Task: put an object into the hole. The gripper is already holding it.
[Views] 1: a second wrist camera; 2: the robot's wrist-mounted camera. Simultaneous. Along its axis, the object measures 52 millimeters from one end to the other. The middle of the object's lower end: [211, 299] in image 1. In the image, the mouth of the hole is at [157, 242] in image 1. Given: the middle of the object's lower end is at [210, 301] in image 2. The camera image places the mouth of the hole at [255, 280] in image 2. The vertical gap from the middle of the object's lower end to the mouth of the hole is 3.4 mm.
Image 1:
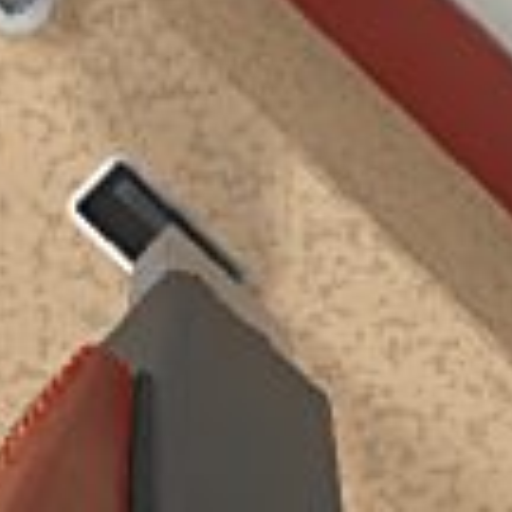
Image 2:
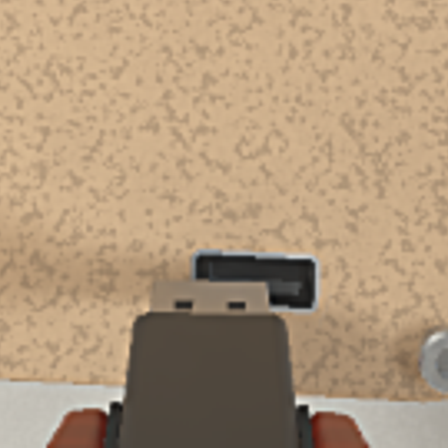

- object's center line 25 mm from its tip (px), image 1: [210, 490]
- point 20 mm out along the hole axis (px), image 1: [146, 379]
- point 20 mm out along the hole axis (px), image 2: [260, 375]
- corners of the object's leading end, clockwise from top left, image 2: [152, 279], [267, 280], [267, 324], [152, 322]
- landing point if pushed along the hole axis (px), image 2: [210, 287]
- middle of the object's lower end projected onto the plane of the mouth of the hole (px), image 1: [211, 277]
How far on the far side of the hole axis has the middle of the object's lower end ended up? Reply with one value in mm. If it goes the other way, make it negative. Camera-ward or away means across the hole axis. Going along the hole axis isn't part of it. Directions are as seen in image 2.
1
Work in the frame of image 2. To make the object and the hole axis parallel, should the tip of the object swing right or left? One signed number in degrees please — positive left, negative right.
0
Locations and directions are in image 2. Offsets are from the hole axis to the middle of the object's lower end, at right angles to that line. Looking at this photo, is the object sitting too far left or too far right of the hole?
It's sitting too far left.
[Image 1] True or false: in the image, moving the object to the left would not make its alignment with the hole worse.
True
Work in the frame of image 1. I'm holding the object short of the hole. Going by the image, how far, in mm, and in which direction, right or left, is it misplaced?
4 mm, right
